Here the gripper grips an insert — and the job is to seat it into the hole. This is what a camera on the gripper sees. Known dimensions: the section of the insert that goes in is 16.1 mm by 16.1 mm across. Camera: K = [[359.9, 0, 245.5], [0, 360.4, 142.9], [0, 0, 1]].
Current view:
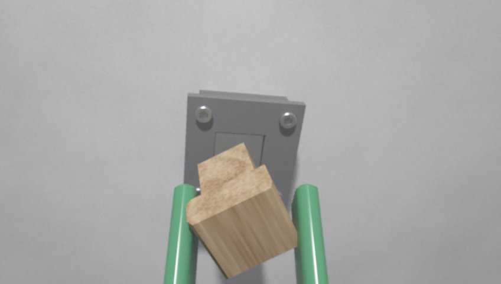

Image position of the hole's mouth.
[238, 156]
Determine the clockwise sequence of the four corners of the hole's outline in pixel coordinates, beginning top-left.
[216, 132], [265, 136], [259, 178], [212, 176]
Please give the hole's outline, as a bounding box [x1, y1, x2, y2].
[212, 132, 265, 178]
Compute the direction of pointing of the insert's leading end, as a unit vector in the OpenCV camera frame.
[-0.18, -0.43, 0.88]
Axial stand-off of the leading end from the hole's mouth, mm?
8 mm
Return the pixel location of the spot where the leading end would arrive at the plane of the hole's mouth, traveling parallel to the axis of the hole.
[229, 160]
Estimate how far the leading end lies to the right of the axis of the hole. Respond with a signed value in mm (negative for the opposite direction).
-3
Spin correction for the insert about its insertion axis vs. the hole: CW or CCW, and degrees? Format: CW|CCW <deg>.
CW 30
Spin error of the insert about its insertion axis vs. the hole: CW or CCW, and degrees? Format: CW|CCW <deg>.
CCW 30
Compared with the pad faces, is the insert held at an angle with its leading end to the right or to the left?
left
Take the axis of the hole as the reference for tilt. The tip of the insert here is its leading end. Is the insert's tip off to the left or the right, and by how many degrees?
The left, 5°
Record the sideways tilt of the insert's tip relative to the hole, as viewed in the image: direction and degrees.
Left, 5°
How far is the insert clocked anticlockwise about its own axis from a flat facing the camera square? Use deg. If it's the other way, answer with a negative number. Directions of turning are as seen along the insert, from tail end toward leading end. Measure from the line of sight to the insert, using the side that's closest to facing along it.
11
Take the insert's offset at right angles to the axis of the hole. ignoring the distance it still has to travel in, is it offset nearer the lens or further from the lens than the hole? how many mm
further from the lens, 1 mm
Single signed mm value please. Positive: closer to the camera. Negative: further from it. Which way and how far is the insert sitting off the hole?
-1
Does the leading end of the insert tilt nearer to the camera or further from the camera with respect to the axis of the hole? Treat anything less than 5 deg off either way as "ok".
ok
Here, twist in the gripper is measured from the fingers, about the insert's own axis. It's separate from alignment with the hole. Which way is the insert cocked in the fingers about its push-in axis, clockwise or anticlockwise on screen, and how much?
anticlockwise, 24°
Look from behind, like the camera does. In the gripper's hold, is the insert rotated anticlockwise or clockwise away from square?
It's rotated anticlockwise by 24 degrees.
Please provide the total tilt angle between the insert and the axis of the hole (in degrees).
5 deg
